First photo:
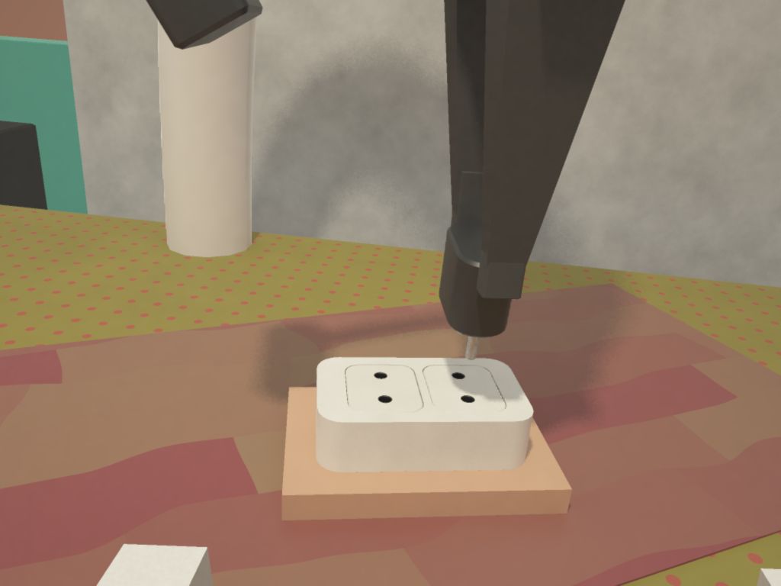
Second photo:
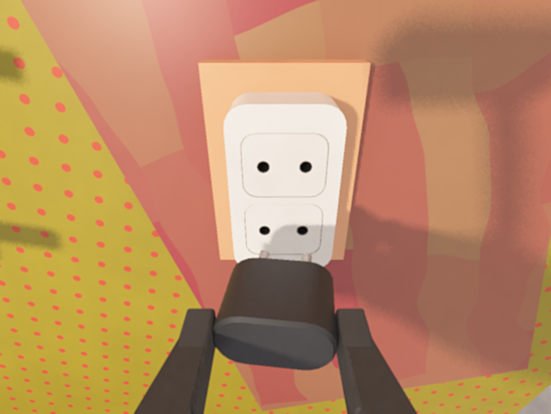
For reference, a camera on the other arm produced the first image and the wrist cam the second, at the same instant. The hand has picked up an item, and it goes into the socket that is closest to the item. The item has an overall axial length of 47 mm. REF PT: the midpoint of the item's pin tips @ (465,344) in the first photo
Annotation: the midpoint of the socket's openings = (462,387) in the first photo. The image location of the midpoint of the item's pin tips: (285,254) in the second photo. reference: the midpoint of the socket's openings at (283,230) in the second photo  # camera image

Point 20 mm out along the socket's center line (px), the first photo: (468,345)
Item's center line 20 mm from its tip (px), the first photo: (472,303)
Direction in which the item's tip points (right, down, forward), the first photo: [-0.08, 0.87, 0.49]
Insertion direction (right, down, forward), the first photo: [-0.07, 0.92, 0.38]
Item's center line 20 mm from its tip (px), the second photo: (281,286)
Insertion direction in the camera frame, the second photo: [0.00, -0.51, 0.86]
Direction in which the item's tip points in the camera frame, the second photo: [0.11, -0.51, 0.85]
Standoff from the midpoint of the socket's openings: 20 mm
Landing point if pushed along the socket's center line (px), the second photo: (284,228)
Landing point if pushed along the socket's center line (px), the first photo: (460,386)

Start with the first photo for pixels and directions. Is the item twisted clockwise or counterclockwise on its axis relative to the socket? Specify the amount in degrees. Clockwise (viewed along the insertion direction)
0°

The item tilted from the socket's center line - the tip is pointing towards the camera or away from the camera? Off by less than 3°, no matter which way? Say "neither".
Away

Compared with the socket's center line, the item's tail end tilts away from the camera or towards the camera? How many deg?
6° towards

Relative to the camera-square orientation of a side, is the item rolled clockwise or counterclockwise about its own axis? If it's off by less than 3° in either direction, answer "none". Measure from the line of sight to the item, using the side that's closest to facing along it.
Counterclockwise

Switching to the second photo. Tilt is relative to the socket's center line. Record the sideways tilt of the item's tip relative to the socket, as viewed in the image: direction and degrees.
Right, 7°
